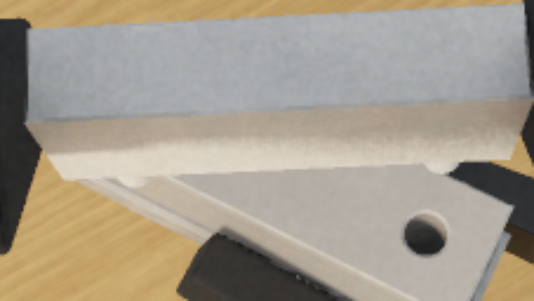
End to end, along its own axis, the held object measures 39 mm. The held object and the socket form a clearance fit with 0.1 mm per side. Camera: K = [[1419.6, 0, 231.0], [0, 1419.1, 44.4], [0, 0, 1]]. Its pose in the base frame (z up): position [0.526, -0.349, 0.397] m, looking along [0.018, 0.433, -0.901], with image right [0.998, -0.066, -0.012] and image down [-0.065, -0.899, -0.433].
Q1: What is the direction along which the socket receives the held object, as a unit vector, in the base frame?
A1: [0.04, 0.05, -1.00]
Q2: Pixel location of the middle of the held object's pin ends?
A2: [287, 162]
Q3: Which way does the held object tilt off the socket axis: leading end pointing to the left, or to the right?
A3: Right
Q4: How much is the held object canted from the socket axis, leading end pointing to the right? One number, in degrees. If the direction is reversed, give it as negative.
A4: 1.6
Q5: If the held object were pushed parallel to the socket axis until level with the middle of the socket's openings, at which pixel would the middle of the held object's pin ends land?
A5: [287, 166]
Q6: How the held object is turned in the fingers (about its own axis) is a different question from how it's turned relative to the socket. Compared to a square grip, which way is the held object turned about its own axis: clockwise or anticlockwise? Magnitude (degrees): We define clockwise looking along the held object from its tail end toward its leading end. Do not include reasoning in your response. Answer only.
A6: 0.0°
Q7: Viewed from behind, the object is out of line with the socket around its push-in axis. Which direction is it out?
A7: Counterclockwise
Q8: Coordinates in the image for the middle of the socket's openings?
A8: [288, 166]
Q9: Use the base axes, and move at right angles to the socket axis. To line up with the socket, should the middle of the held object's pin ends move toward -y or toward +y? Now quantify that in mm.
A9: 0.0 mm
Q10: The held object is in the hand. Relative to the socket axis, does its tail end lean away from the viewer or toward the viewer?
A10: Toward
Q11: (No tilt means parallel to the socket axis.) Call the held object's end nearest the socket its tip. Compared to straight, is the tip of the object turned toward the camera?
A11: No
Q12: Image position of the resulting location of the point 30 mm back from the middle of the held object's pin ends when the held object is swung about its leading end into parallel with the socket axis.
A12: [285, 80]
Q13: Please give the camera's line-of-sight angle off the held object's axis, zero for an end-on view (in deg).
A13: 15.9°
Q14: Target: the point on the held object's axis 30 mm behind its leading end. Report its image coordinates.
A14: [278, 89]
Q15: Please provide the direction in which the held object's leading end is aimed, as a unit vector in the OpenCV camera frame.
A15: [0.07, 0.35, 0.93]
